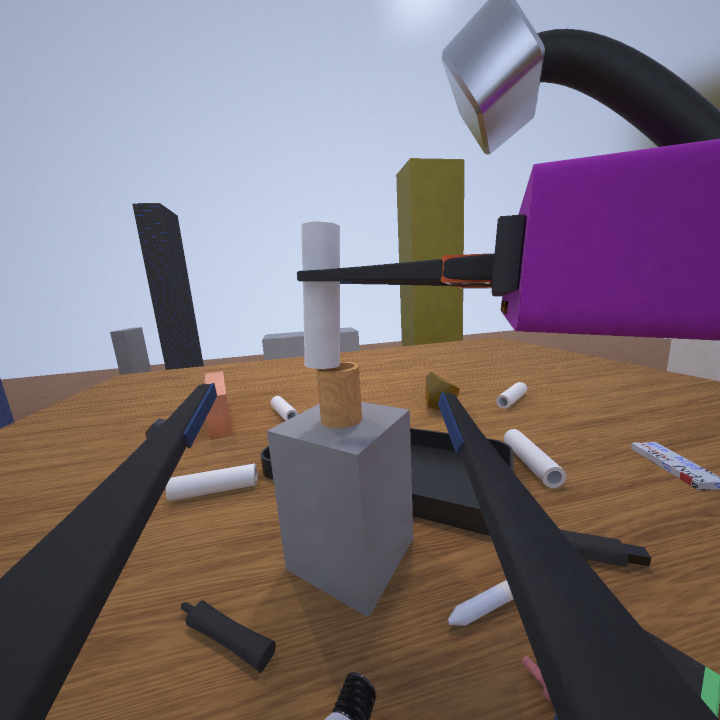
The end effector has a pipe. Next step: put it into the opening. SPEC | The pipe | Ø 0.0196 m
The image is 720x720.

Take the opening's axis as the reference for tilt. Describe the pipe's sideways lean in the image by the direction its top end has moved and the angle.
Right, 4°
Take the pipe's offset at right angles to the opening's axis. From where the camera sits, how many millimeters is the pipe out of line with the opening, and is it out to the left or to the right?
8 mm, to the left
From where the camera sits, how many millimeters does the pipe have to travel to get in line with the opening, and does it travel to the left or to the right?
8 mm, to the right
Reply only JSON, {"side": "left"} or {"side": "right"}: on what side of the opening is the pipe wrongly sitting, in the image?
{"side": "left"}
